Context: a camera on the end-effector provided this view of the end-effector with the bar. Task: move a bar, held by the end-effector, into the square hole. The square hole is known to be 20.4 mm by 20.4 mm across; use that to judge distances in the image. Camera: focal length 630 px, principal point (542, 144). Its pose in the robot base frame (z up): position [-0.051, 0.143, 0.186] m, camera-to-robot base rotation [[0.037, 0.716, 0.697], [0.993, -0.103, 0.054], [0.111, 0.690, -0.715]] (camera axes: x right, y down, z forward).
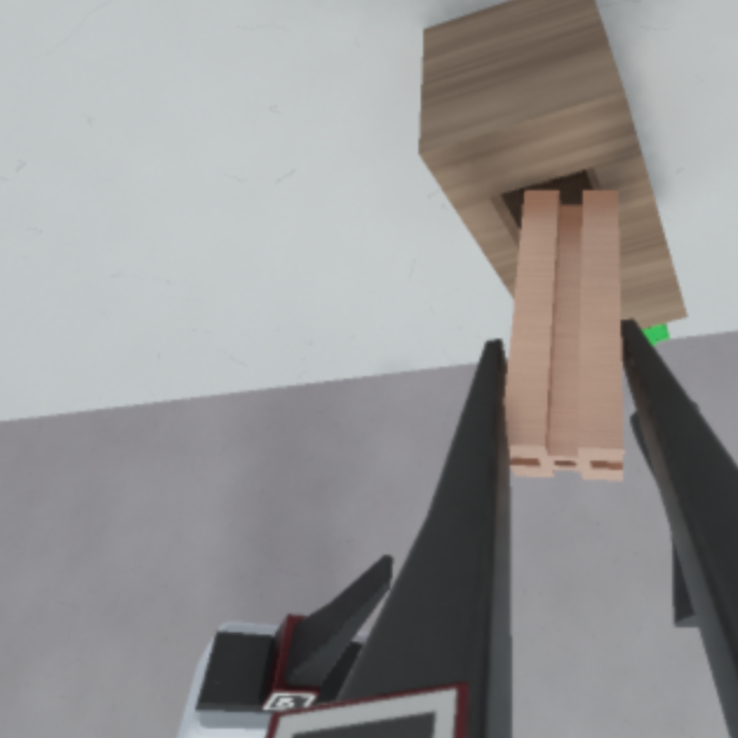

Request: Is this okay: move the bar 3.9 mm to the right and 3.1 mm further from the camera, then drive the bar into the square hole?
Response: No. That move goes the wrong way. Swing the bar's tail end 10.4° to the right and 4.0° nearer to the camera, pivoting on its tip. Roll it 11.8° anticlockwise, as seen from its tail end. Move the bar 3.9 mm to the left and 3.1 mm further from the camera. Then push it straight in.
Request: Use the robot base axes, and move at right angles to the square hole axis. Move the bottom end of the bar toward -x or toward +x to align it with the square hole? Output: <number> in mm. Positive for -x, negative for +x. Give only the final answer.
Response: -3.5
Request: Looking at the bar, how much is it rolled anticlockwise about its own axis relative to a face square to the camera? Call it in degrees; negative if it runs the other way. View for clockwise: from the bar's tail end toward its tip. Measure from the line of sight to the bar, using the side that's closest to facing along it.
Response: 4.2
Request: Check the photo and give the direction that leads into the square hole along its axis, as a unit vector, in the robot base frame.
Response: [0.00, 0.00, -1.00]
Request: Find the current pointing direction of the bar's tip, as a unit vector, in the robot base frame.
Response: [-0.09, 0.17, -0.98]
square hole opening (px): (555, 214)
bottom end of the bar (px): (573, 217)
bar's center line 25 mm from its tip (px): (569, 320)
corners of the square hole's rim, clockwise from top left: (500, 200), (586, 175), (607, 228), (527, 250)
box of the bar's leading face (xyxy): [524, 190, 617, 240]
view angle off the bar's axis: 55.8°
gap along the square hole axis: 4.1 mm
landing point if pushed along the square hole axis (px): (570, 203)
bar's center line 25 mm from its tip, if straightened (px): (591, 314)
